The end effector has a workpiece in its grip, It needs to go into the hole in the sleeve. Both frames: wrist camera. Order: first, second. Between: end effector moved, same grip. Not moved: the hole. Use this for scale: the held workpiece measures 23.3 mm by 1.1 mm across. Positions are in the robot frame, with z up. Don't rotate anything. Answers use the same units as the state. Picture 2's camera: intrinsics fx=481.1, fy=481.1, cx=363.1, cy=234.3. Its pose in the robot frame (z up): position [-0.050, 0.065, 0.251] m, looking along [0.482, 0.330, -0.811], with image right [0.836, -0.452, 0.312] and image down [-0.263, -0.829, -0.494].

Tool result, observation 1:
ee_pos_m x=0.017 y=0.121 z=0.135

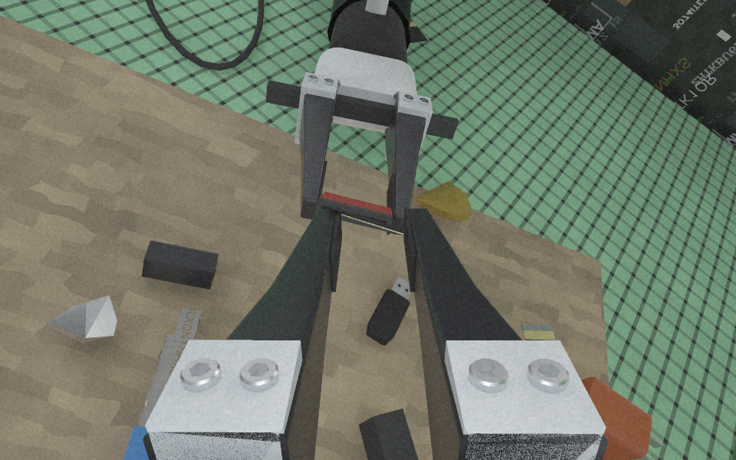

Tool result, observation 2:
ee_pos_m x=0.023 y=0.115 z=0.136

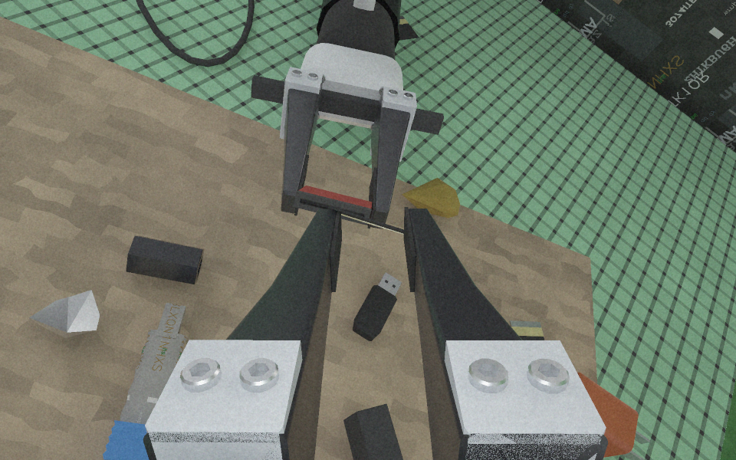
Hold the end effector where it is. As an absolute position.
x=0.023 y=0.115 z=0.136
